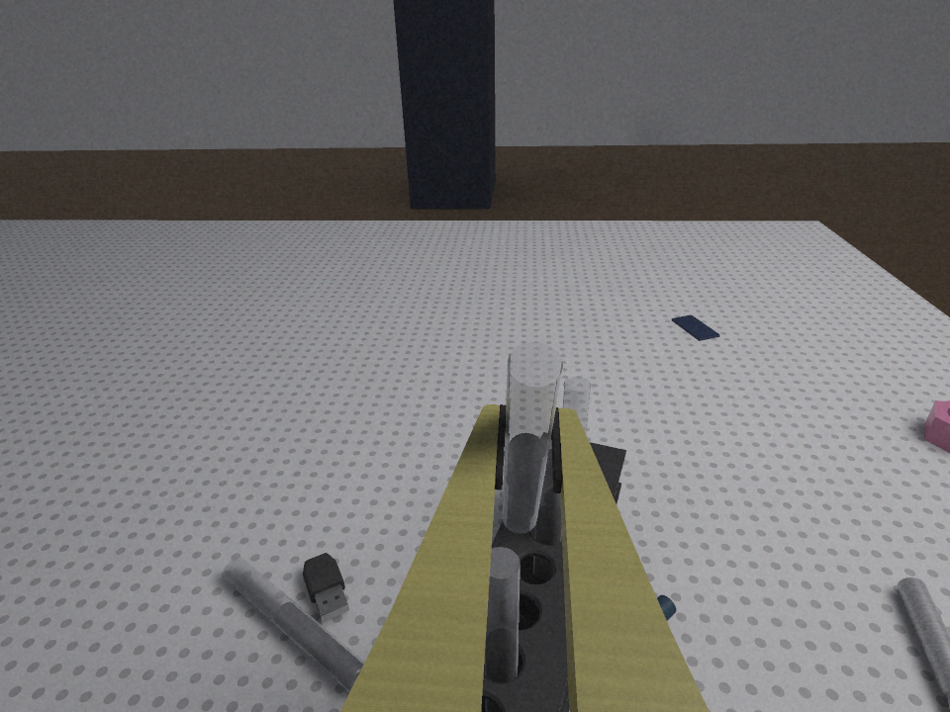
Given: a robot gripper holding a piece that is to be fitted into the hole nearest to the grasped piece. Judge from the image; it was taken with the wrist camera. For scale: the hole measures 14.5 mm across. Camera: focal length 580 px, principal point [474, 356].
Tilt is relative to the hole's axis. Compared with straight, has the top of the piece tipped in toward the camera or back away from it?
It has tipped 23.0 degrees in toward the camera.
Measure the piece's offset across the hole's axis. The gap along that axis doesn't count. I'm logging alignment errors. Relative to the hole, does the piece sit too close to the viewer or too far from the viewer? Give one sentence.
It sits too far from the viewer.
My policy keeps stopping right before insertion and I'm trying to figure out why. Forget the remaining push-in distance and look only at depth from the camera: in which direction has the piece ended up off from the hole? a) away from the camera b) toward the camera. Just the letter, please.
a
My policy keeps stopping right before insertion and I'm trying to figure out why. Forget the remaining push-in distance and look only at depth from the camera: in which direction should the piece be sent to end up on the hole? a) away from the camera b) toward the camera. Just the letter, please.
b
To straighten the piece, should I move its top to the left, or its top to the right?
Top to the left
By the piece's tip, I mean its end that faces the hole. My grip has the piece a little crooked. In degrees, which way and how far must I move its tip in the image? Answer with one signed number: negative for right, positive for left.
-1.7°
